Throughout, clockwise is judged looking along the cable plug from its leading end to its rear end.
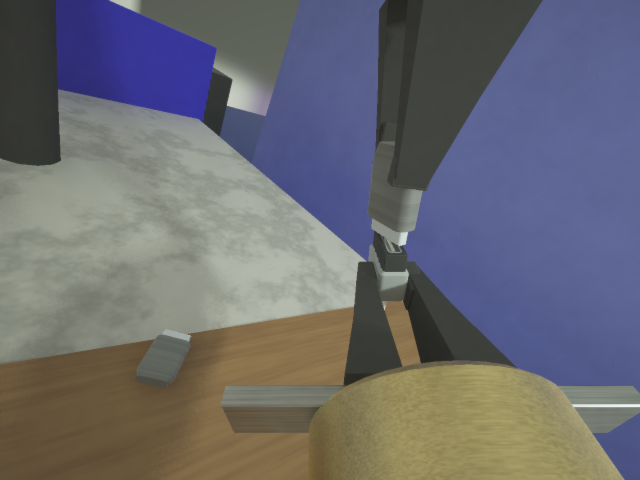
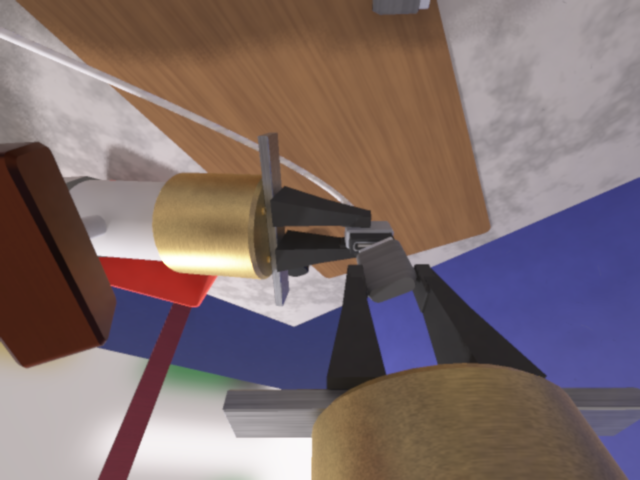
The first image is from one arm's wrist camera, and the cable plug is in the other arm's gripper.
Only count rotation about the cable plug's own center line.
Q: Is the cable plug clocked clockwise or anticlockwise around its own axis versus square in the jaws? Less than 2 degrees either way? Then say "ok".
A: Clockwise
